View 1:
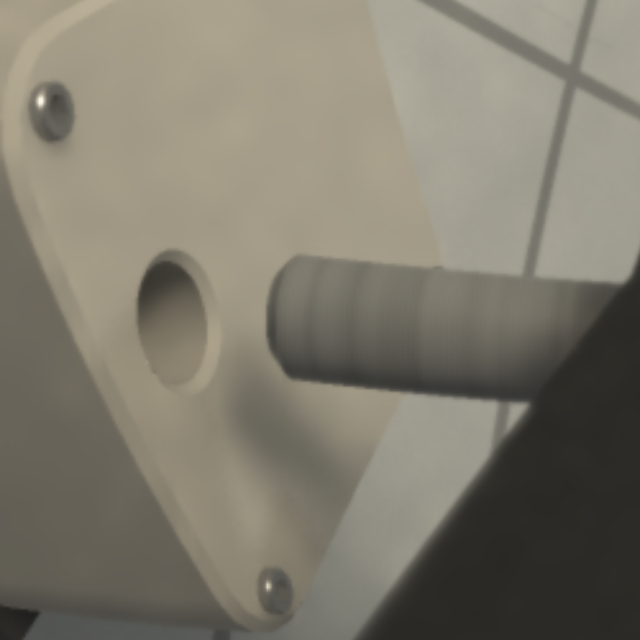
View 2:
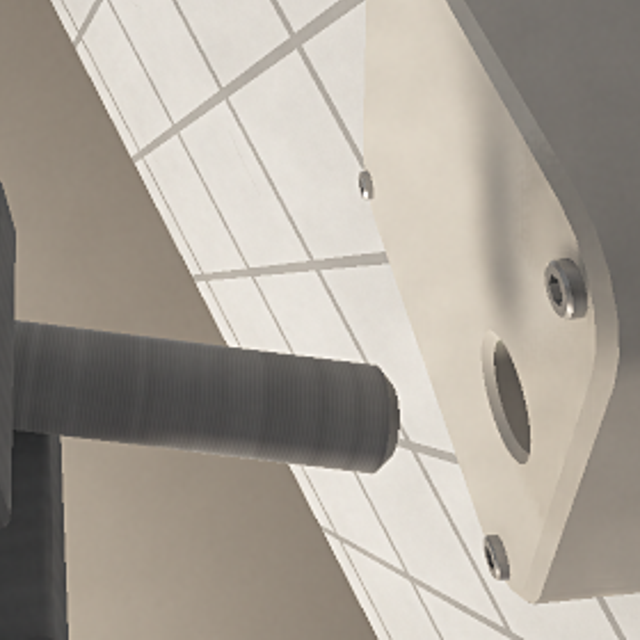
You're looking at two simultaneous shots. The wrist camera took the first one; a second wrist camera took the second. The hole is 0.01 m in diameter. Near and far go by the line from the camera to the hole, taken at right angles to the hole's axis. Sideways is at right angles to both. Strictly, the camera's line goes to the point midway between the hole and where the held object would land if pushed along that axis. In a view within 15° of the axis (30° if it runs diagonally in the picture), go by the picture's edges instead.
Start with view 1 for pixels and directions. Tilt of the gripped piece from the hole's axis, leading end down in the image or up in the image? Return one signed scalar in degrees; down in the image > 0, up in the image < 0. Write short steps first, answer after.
Leading end at [280, 314]
20 mm back along its center line: [527, 339]
If it were straight, that would be at [509, 295]
The difference has a component of 46.7 px down in the image
At about 13.66 px/mm, that's 46.7 / 13.66 = 3.4 mm
Its rear end leans asin(3.4 / 20) = 10° that way, so its leading end points up in the image
So: -10
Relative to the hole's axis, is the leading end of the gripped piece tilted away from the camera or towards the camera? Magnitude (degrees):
13° towards
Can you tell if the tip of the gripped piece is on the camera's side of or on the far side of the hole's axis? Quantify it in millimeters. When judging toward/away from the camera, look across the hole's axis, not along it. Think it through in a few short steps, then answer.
View 1: leading end at [280, 314], hole at [180, 322]
View 2: leading end at [386, 419], hole at [504, 395]
Let g be the gap along the axis, d the offset away from view 1's camera, and s the offset downward in view 1
s ≈ -0.1 mm
In view 1 it looks 8.1 mm out along the axis: 0.79 g + 0.61 d = 8.1
In view 2 it looks 0.8 mm across the axis (down is positive): -1.0 d + 0.01 s = 0.8
Solving: g = 10.9 mm, d = -0.8 mm
So: 0.8 mm to the camera's side
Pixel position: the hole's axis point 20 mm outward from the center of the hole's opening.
[383, 308]
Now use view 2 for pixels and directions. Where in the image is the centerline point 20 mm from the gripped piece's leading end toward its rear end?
[173, 393]
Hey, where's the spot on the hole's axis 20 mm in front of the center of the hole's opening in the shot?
[288, 422]
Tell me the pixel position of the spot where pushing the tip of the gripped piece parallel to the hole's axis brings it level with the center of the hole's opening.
[506, 405]
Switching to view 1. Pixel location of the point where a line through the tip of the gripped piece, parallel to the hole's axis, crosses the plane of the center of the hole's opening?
[174, 321]
